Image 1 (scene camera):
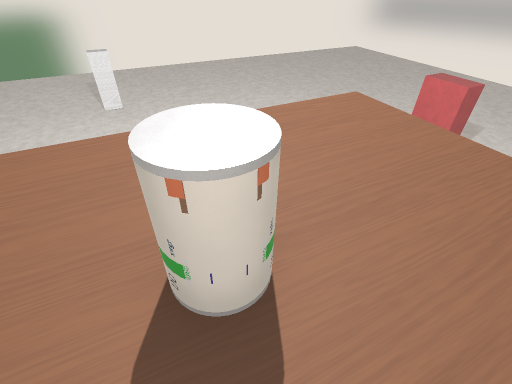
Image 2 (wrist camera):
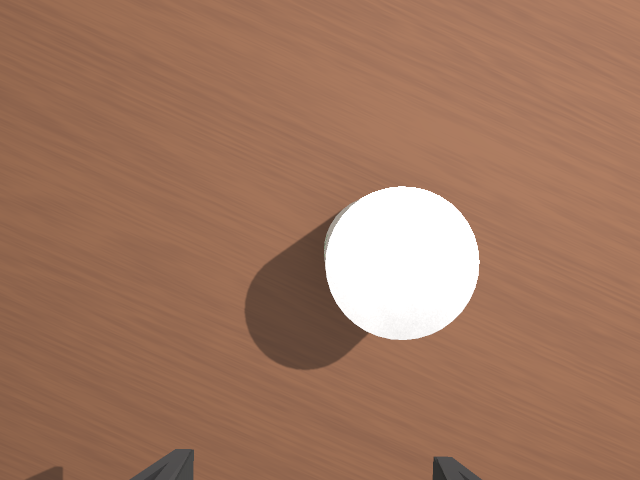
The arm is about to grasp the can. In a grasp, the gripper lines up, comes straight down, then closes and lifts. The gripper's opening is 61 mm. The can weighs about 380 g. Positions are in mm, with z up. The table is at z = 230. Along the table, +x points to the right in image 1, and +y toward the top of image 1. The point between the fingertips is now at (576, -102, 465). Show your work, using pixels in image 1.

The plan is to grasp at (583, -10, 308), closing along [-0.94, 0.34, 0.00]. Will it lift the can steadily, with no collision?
Open fingertips: (197, 144) and (282, 161)
Their height above the table: 78 mm
Way in: clear.
The fingers overlap it by 32 mm from their tips.
They meet a corner or a slope.
That's too steep for friction to hold.
Answer: No.
